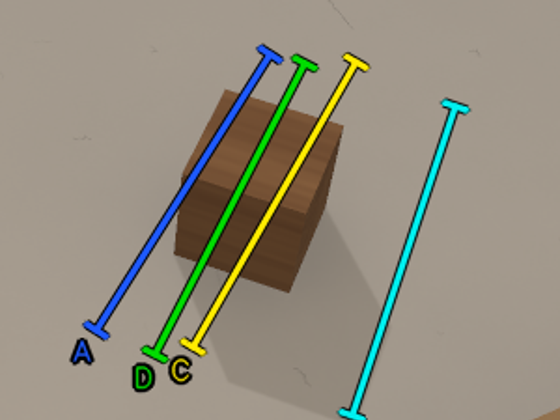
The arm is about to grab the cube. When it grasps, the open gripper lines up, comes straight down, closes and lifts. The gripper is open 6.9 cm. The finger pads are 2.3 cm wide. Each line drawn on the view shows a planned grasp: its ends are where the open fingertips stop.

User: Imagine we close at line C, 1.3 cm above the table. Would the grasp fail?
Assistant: No
